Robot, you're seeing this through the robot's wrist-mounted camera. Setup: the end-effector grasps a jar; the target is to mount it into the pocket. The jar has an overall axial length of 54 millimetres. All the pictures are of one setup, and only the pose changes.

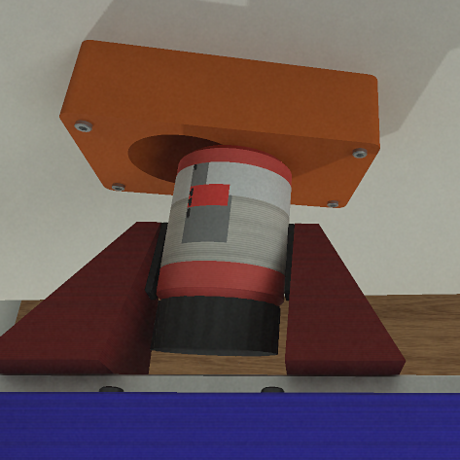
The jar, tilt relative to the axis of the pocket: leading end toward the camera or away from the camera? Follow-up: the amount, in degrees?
Toward, 0.7°
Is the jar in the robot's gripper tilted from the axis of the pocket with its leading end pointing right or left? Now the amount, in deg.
Right, 0.3°
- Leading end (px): (236, 167)
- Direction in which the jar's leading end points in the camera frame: [0.02, -0.91, 0.42]

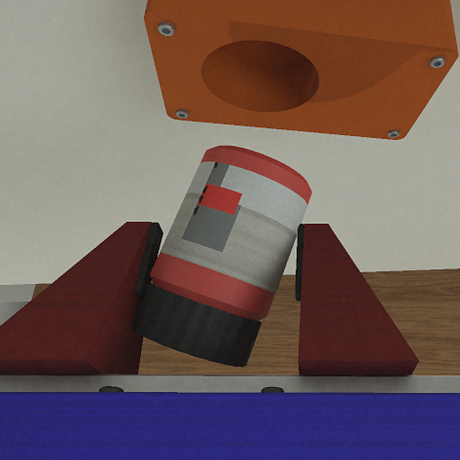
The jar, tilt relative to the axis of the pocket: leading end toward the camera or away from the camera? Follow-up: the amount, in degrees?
Toward, 10.0°
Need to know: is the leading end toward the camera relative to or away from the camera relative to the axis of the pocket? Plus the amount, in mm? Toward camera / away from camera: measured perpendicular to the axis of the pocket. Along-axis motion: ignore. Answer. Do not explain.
Away, 12.0 mm
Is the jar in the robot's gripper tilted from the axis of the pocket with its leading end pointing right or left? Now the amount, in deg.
Right, 17.2°
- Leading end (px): (261, 168)
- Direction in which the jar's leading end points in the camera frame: [0.32, -0.90, 0.31]

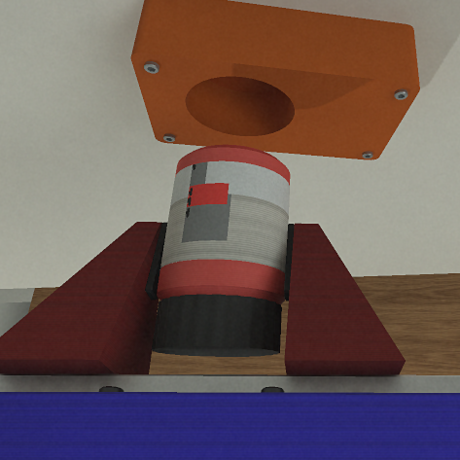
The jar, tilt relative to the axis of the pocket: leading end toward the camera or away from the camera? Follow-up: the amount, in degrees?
0.0°
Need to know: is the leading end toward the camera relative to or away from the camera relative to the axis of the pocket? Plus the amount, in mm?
0.0 mm
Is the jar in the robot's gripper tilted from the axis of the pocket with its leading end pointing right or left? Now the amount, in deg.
0.0°
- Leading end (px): (235, 168)
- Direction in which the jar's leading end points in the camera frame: [0.00, -0.90, 0.44]

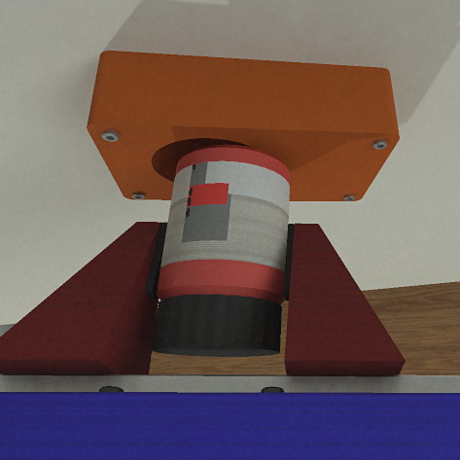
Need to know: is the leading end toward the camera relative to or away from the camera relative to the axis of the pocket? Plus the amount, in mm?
Toward, 1.7 mm
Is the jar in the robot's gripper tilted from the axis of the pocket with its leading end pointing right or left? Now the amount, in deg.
Right, 3.7°
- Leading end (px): (235, 168)
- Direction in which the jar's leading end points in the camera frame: [0.00, -0.90, 0.44]

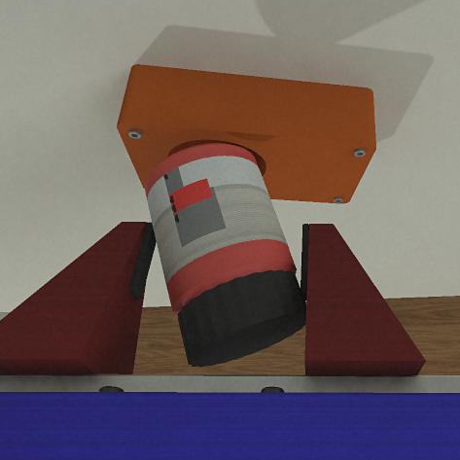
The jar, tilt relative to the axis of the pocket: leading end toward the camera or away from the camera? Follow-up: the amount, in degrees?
Away, 8.4°
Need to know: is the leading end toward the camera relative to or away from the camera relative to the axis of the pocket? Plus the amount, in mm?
Toward, 21.4 mm
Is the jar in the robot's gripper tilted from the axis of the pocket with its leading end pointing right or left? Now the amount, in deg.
Left, 20.3°
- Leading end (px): (201, 173)
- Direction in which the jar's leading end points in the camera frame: [-0.37, -0.81, 0.46]

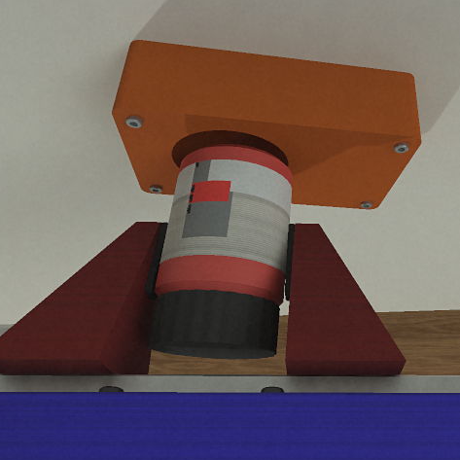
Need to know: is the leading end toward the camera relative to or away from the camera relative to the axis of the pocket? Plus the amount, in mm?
Away, 1.2 mm
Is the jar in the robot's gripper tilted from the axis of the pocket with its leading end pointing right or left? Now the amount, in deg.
Right, 1.7°
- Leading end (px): (238, 169)
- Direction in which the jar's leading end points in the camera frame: [0.03, -0.88, 0.48]

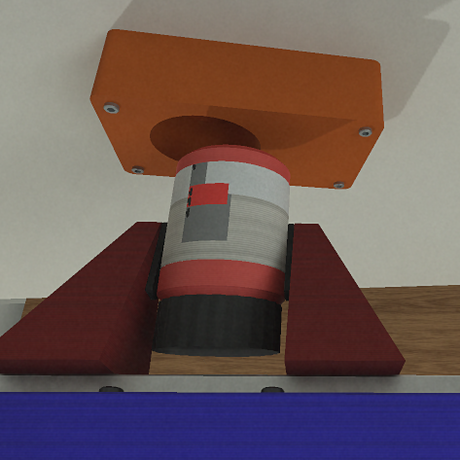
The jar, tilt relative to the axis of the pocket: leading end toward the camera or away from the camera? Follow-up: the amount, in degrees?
0.0°
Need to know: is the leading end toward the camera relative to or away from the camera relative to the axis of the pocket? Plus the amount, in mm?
Toward, 7.2 mm
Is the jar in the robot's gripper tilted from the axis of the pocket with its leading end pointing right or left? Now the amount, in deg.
0.0°
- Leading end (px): (235, 168)
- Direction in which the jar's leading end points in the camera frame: [0.00, -0.90, 0.44]
